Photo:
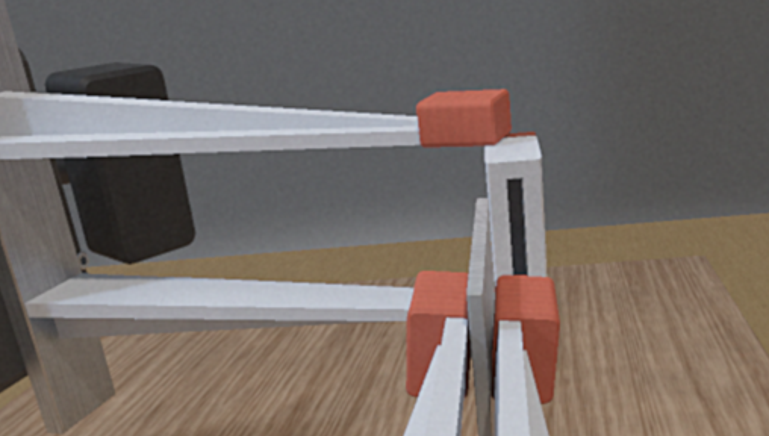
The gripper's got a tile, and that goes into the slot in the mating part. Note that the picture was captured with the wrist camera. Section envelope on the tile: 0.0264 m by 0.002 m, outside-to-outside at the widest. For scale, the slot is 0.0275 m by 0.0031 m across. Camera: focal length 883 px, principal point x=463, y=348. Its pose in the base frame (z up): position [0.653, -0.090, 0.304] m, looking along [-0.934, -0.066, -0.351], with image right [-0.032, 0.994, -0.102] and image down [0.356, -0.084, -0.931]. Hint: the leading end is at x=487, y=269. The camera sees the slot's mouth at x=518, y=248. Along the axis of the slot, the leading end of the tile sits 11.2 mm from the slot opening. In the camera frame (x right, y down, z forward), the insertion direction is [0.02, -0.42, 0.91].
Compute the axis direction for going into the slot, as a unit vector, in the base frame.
[-1.00, 0.00, 0.07]

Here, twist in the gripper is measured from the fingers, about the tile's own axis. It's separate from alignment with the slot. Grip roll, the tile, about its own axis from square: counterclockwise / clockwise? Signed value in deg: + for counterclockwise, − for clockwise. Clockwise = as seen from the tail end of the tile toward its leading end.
6

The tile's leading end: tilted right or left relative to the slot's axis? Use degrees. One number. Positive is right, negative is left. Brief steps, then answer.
Leading end at x=487, y=269
30 mm back along its center line: x=483, y=339
If it were straight, that would be at x=487, y=338
The difference has a component of 4.0 px left
At about 6.7 px/mm, that's 4.0 / 6.7 = 0.6 mm
Its tail end leans asin(0.6 / 30) = 1° that way, so its leading end points right
Answer: 1

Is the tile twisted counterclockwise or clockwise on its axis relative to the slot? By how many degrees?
clockwise, 1 degree

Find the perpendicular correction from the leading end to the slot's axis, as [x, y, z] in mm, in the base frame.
[0.0, 6.0, -0.4]

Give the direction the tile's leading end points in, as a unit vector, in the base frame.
[-1.00, 0.02, 0.08]

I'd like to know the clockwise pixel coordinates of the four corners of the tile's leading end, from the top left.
x=476, y=198, x=488, y=197, x=497, y=335, x=486, y=336

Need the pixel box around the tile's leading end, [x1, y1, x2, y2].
[476, 197, 497, 336]

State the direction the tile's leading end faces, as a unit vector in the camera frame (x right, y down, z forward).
[0.04, -0.43, 0.90]

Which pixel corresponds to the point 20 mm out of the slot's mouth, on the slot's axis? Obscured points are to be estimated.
x=522, y=286

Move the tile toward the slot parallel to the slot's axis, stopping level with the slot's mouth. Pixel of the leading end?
x=487, y=249
